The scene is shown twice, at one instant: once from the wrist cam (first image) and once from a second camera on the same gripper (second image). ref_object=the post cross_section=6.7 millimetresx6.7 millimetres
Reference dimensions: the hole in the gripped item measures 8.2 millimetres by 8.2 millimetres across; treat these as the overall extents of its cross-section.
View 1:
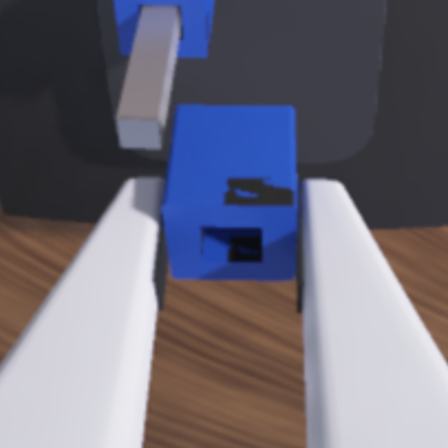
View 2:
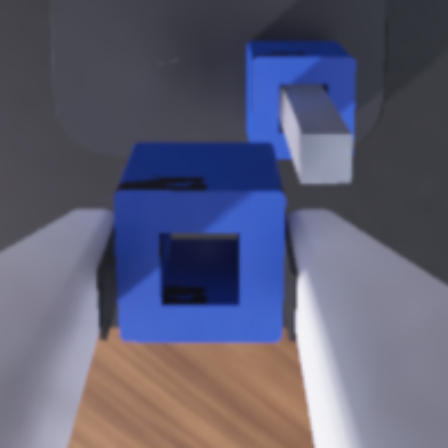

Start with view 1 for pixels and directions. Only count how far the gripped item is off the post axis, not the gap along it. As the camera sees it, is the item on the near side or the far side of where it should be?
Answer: the near side
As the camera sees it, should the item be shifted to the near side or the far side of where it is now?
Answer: the far side
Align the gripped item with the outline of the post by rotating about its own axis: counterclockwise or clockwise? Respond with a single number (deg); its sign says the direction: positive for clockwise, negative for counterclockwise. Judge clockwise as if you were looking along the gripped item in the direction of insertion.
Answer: 0
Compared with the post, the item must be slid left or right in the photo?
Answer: Left
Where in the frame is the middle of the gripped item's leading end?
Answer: (235, 145)
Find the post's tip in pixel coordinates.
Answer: (138, 134)
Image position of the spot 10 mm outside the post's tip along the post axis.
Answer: (130, 179)
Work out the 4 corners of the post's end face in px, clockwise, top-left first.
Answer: (116, 118), (157, 120), (161, 149), (120, 147)
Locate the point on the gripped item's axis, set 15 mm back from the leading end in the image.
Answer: (232, 221)
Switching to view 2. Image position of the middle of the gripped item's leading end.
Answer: (204, 208)
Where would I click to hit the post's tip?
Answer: (326, 159)
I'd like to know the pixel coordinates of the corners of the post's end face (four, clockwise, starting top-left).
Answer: (302, 134), (352, 134), (350, 182), (300, 183)
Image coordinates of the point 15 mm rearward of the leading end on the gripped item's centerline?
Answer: (200, 254)
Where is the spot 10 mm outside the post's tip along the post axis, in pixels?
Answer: (337, 182)
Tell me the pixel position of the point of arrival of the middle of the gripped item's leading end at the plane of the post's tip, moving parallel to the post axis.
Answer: (204, 192)
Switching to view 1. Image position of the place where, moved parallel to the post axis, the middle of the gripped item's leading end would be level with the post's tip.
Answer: (237, 117)
